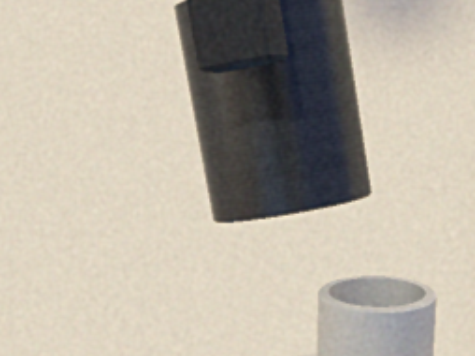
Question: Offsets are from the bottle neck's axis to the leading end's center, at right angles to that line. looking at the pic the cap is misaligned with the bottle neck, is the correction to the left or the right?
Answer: to the right

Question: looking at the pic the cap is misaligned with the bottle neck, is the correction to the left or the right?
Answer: to the right

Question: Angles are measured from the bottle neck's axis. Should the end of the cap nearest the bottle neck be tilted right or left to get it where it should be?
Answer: left

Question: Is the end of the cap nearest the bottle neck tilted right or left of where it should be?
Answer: right

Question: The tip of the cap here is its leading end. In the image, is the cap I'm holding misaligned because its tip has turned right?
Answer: Yes

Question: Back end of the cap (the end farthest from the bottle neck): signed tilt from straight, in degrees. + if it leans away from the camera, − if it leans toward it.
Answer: 8°

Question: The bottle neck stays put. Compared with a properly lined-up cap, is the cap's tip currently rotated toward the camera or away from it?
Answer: The tip is rotated 8° toward the camera.

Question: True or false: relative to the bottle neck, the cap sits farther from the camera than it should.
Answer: True

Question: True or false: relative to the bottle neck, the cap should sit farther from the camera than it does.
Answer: False
